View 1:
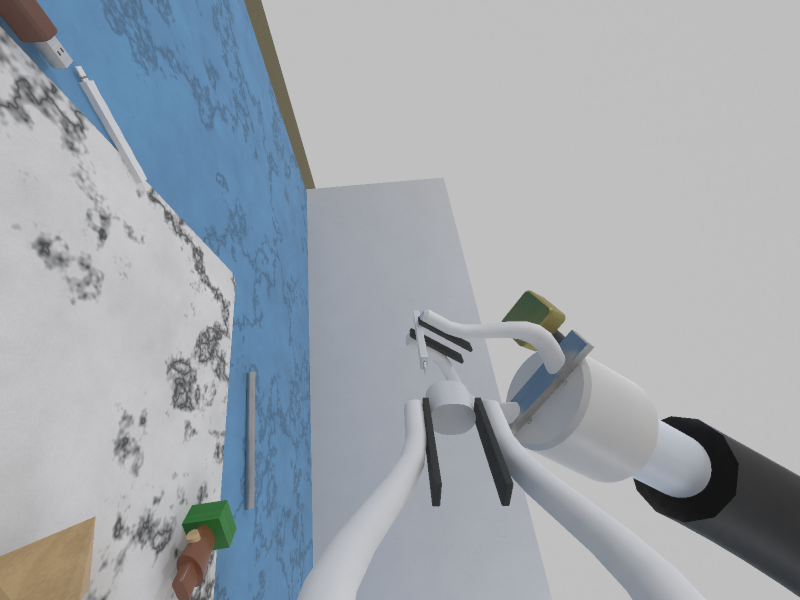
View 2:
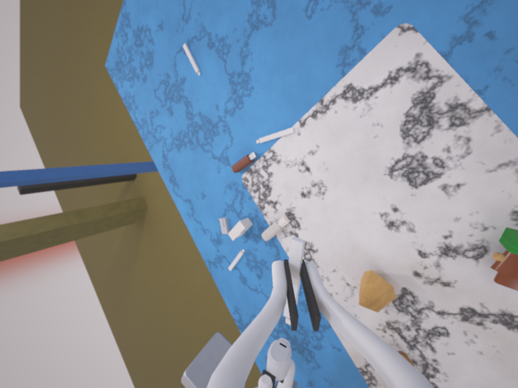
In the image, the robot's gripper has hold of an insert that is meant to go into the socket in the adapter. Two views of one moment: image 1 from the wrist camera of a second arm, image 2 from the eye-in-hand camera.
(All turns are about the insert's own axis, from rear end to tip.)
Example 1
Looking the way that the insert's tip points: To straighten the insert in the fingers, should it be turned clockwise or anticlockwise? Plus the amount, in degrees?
anticlockwise, 30.9°
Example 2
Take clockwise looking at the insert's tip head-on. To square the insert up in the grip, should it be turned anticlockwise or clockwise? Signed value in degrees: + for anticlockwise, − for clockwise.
-30.9
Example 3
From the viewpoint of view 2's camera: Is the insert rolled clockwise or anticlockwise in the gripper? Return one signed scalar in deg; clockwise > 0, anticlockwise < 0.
30.9
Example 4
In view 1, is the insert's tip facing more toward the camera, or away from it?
toward
